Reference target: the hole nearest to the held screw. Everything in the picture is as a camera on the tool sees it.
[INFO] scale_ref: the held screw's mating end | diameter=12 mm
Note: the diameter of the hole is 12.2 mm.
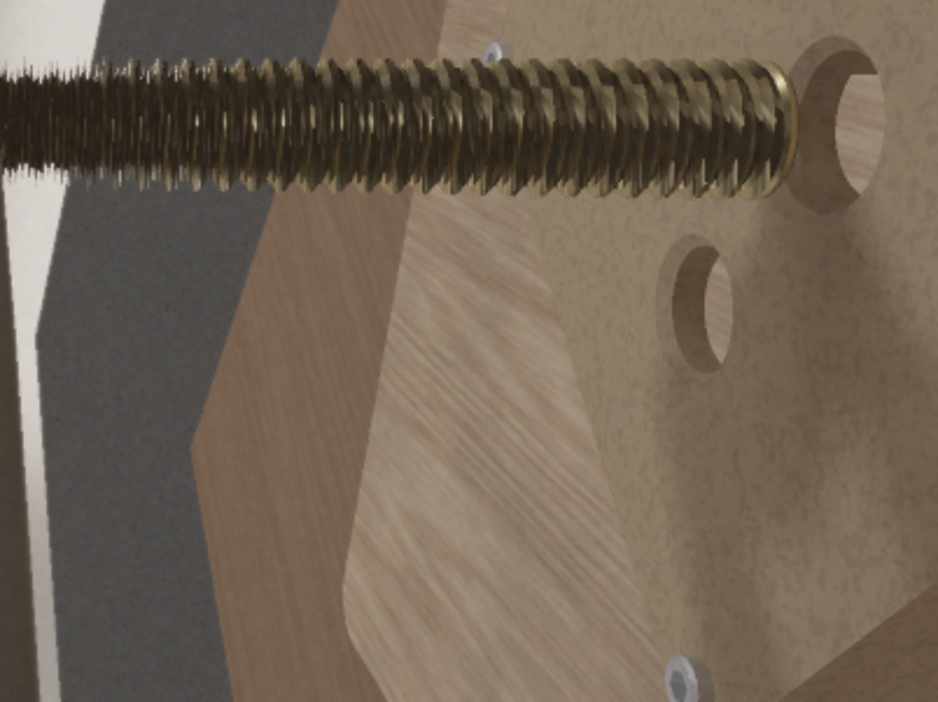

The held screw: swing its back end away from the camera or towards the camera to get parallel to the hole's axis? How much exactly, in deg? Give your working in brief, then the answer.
If it were straight, the held screw would be seen about 62° from end-on
It's seen about 65° from end-on
Its back end leans 65 - 62 = 3° away from the camera, so its tip points towards the camera
Answer: 3 deg towards

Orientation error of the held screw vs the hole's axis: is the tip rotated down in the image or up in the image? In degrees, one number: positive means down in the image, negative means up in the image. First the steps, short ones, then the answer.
Tip at (765, 130)
50 mm back along its center line: (140, 124)
If it were straight, that would be at (143, 123)
The difference has a component of 0.2 px down in the image
At about 11.44 px/mm, that's 0.2 / 11.44 = 0.0 mm
Its back end leans asin(0.0 / 50) = 0° that way
Answer: 0

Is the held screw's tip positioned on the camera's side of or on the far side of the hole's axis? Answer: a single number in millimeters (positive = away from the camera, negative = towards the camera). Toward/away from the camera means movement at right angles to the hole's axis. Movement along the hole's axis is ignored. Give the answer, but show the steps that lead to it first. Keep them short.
Tip at (765, 130), hole at (827, 125)
Gap along the axis ≈ 4.0 mm
Pushed straight in, it lands at (817, 130)
Its miss has a component of 9.3 px away from the camera
Scale that way ≈ 7.42 px/mm
Offset = 9.3 / 7.42 = 1.3 mm
Answer: 1.3

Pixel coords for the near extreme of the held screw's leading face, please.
(802, 130)

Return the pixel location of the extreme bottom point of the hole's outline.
(822, 200)

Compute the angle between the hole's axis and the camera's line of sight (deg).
61
